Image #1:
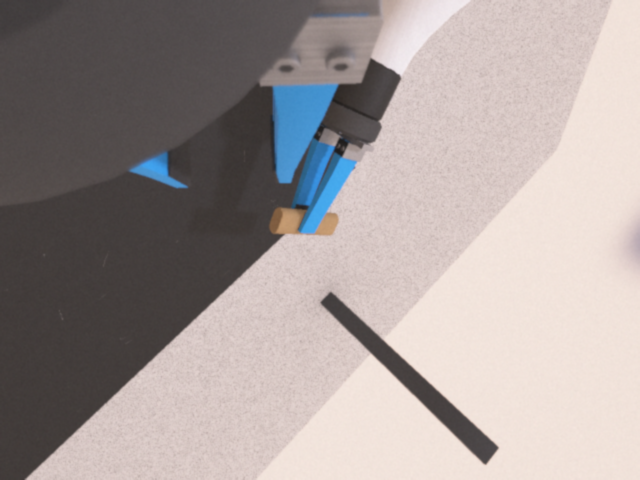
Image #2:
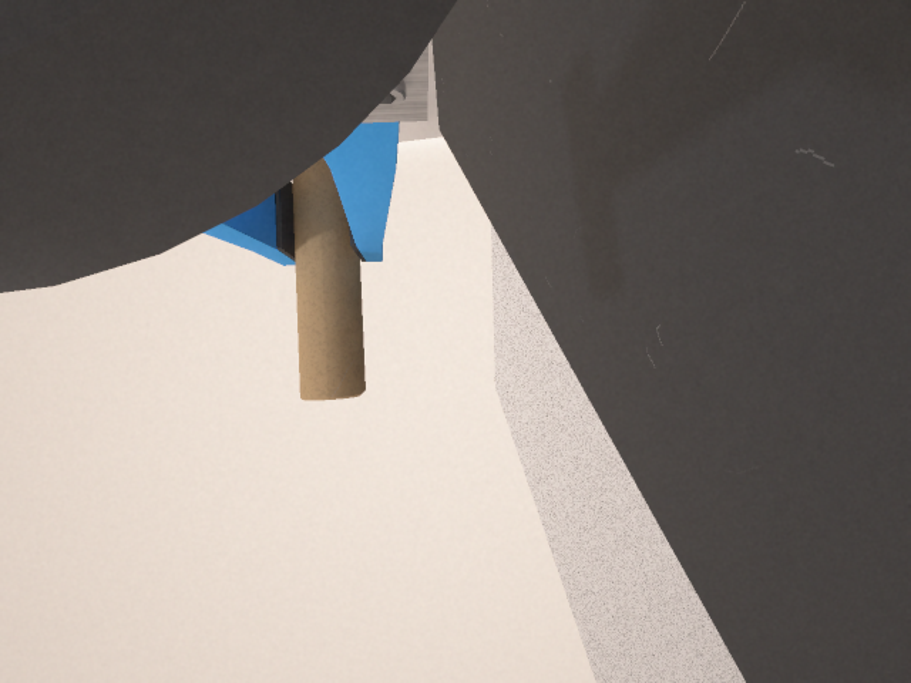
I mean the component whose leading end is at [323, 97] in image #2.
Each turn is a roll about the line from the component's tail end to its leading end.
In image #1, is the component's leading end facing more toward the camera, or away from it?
Toward
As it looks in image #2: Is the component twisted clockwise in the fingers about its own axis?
Yes
